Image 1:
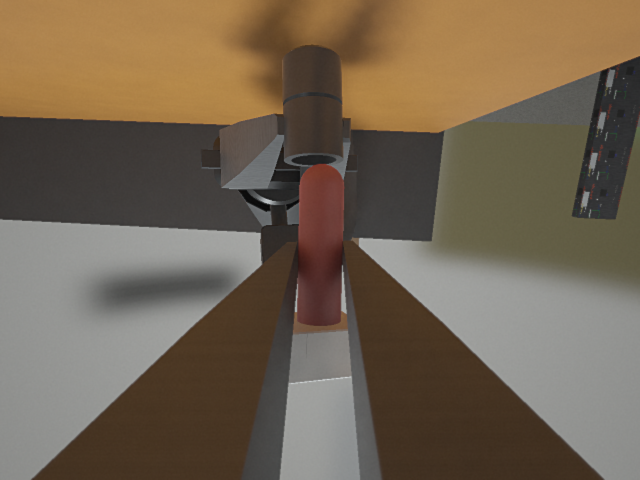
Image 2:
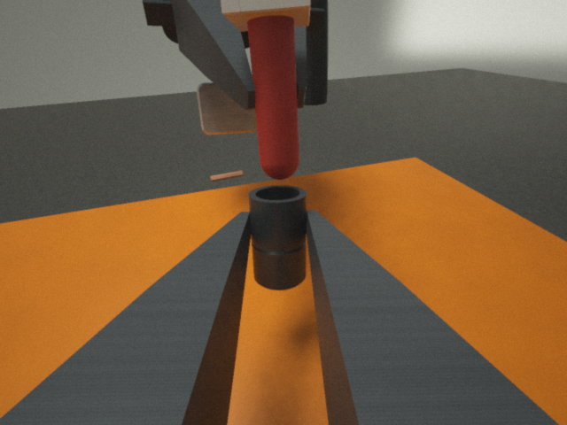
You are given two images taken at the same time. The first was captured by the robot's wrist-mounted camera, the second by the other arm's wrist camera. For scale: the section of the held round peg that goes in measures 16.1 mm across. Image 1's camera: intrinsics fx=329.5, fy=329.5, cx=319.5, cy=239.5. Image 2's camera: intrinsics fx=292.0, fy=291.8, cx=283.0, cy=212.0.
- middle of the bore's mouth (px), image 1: [313, 160]
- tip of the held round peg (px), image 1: [322, 164]
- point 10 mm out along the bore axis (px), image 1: [314, 186]
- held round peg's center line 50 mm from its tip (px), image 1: [319, 302]
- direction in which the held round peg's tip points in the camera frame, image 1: [0.02, -1.00, -0.02]
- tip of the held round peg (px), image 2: [280, 178]
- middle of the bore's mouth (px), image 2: [277, 193]
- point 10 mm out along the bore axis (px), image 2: [276, 168]
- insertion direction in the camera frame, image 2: [0.02, 0.93, 0.36]
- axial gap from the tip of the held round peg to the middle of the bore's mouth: 0.35 cm
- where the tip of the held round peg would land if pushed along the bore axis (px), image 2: [280, 186]
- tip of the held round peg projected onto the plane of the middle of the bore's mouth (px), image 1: [322, 154]
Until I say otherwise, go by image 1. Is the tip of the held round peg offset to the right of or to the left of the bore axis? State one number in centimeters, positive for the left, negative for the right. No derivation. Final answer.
-0.32
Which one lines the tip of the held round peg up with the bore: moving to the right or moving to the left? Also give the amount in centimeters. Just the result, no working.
left, 0.32 cm
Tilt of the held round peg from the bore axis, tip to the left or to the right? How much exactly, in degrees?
right, 2.5 degrees
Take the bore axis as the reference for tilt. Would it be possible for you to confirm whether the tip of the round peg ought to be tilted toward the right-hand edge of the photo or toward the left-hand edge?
It ought to be tilted toward the left-hand edge.
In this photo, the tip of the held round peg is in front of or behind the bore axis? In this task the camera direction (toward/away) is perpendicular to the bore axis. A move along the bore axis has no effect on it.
in front
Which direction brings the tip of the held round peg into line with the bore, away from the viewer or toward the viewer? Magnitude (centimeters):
away, 0.85 cm
